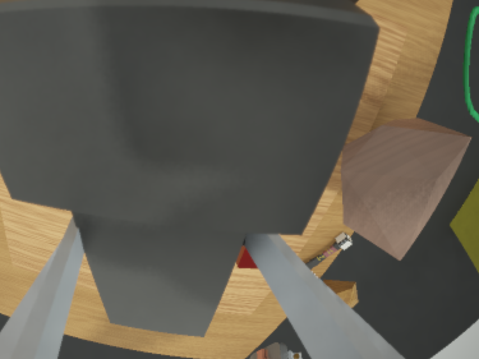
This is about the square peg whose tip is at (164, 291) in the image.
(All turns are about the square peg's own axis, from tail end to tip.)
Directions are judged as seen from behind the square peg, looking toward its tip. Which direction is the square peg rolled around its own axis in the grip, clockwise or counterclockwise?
Clockwise
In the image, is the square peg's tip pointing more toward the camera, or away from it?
Away
